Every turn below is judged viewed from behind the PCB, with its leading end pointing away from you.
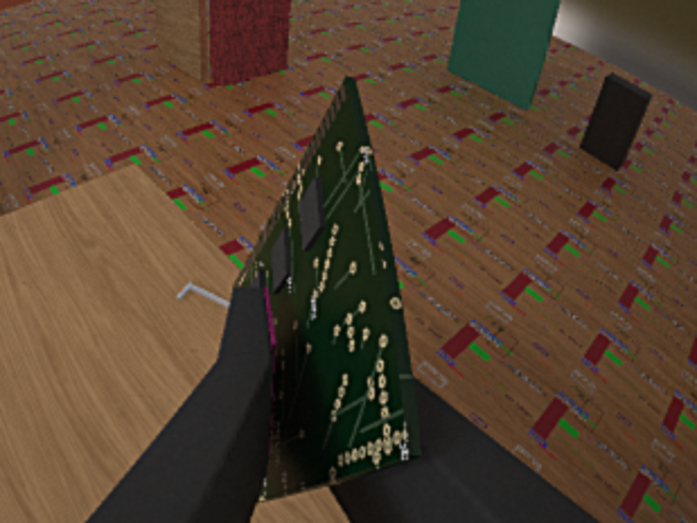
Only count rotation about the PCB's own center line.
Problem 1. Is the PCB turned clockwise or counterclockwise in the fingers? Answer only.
Clockwise
